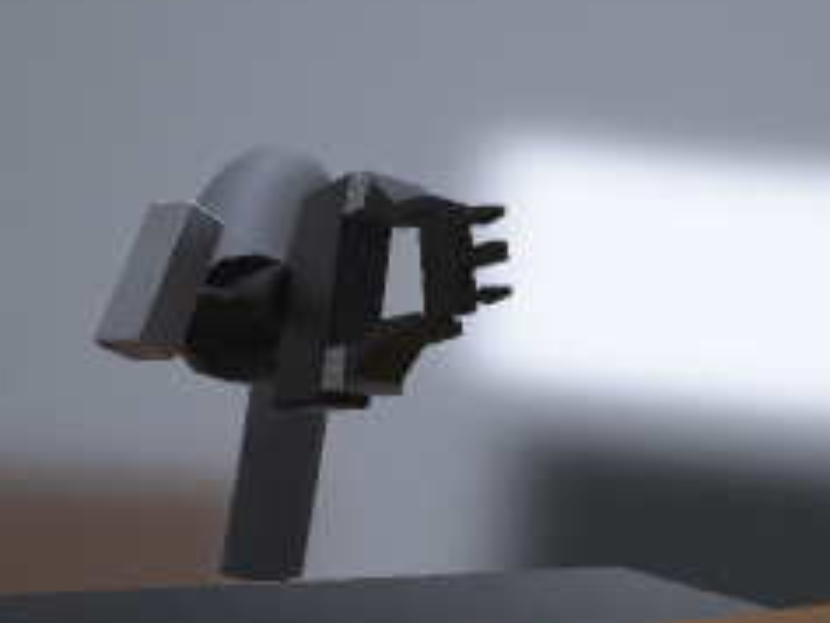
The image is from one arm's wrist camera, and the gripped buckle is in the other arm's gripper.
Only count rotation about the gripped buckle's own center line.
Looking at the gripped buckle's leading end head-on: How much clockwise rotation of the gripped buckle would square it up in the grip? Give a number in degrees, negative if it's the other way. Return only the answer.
+11

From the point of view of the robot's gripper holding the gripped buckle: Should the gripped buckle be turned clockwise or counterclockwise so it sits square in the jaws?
Counterclockwise

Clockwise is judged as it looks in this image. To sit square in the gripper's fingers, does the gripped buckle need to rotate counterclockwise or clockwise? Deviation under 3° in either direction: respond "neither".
Clockwise

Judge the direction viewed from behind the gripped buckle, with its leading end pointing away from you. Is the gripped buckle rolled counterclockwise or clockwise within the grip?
Clockwise
